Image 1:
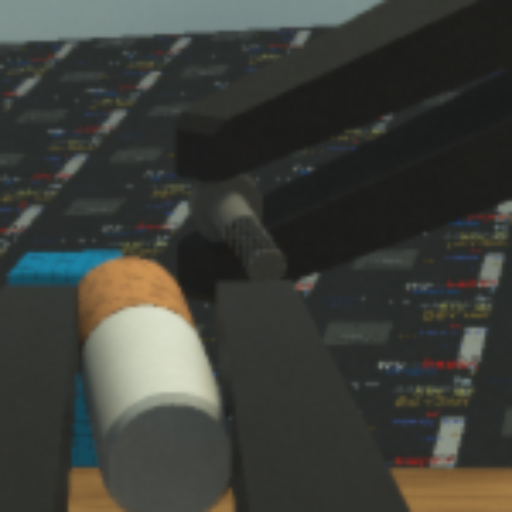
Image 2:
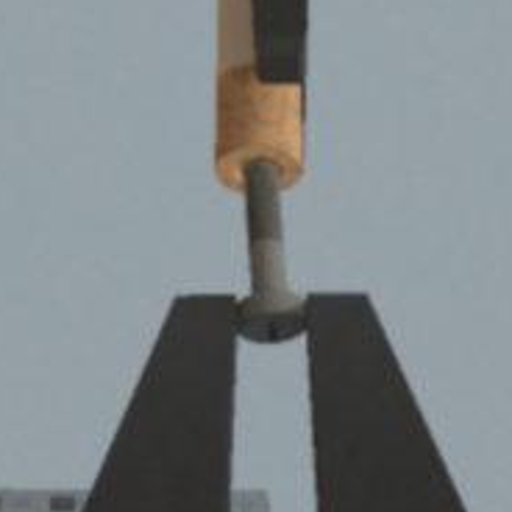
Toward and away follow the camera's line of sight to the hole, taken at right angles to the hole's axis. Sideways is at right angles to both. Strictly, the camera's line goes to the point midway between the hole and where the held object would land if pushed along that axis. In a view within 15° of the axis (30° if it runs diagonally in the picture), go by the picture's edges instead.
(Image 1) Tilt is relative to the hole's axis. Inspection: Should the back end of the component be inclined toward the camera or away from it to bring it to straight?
The back end should be inclined 5° away from the camera.
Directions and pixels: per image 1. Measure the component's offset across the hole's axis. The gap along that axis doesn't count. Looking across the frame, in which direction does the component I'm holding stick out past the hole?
To the right.
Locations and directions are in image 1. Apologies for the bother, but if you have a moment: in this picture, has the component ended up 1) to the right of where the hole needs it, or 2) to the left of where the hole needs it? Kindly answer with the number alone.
1
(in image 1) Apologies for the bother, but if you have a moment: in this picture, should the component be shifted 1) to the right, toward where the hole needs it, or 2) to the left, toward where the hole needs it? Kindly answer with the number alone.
2
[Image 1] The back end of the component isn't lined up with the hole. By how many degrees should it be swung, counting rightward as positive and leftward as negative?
+3°
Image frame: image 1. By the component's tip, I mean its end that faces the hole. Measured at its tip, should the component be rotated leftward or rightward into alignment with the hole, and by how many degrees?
Leftward, 3°
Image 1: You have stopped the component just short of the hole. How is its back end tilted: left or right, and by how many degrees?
Left, 3°
